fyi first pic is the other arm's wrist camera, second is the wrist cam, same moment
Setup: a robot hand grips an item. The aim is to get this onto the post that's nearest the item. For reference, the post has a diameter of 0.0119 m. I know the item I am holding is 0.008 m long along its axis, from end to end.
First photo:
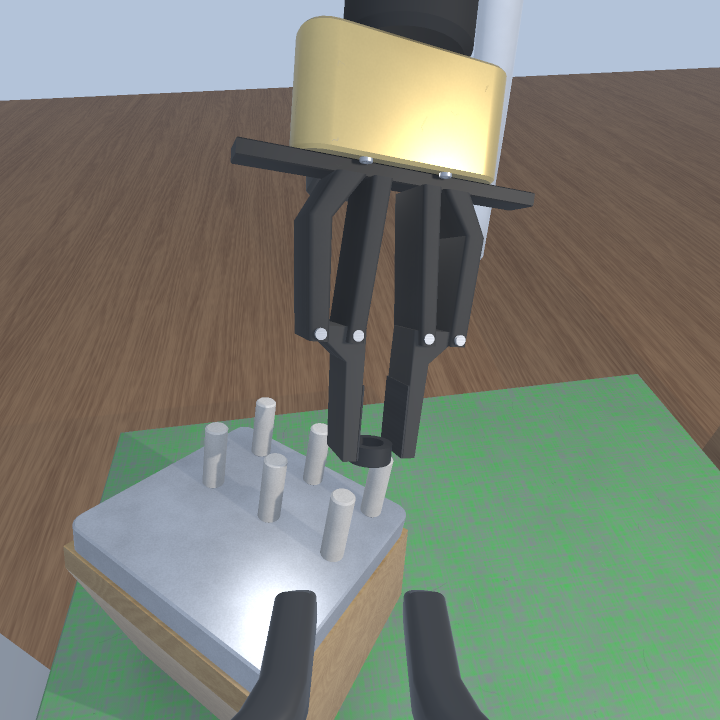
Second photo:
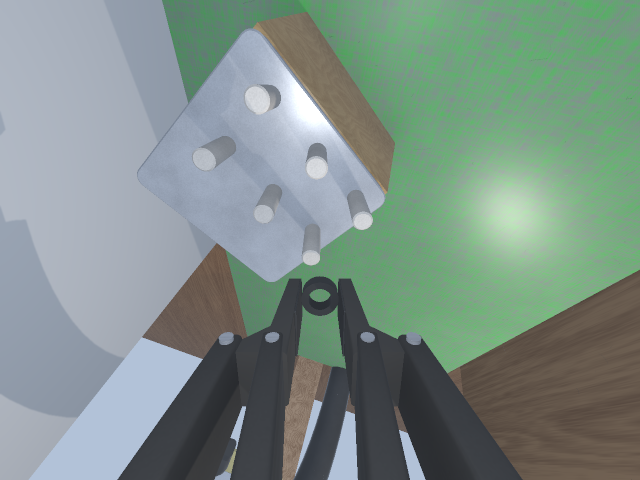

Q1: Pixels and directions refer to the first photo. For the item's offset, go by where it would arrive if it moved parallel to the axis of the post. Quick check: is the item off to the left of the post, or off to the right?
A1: It's off to the right.
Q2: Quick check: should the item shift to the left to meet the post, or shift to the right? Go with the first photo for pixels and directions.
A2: It should shift to the left.
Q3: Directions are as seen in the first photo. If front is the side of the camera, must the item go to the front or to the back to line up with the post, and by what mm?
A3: To the back, 2.3 mm.
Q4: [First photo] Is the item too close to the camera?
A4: Yes.
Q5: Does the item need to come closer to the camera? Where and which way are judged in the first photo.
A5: No.
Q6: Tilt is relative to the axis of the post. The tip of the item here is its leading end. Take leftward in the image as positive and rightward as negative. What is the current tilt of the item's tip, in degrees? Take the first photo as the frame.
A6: -7°
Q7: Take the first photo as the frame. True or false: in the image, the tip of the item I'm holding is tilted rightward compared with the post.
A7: True
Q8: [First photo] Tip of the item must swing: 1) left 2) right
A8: 1
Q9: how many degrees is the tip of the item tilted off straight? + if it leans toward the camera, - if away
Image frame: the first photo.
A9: +15°
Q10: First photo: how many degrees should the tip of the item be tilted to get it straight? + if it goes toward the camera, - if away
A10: -15°
